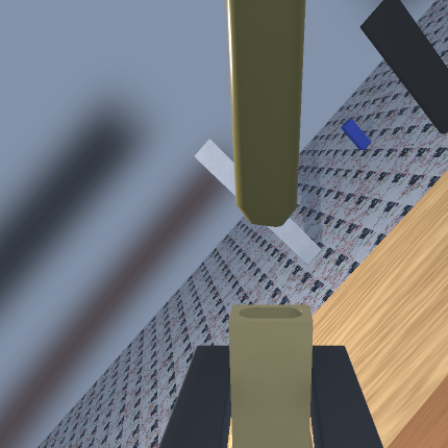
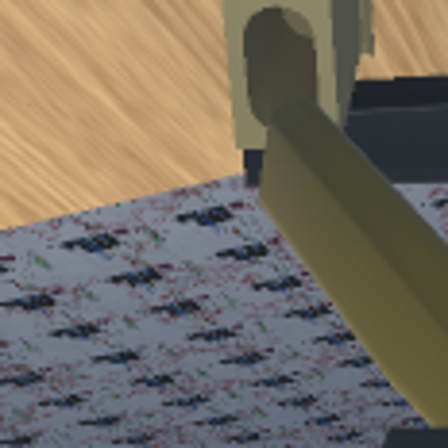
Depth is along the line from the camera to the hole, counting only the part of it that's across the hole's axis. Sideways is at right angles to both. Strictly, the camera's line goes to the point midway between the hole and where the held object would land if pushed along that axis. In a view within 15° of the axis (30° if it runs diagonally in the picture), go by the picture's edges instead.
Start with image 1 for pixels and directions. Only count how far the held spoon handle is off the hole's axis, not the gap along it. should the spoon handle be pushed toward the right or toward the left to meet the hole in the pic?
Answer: toward the right

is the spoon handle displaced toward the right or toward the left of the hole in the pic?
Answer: toward the left

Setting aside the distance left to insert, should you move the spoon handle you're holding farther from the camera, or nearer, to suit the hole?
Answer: Farther

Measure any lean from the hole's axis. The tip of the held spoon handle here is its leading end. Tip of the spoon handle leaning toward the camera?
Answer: No

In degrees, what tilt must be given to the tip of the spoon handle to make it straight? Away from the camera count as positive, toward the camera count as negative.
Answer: -22°

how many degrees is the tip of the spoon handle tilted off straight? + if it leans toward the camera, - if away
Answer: -22°

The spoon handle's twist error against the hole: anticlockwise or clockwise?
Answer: The twist error is clockwise.

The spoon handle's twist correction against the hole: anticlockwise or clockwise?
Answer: The twist correction is anticlockwise.
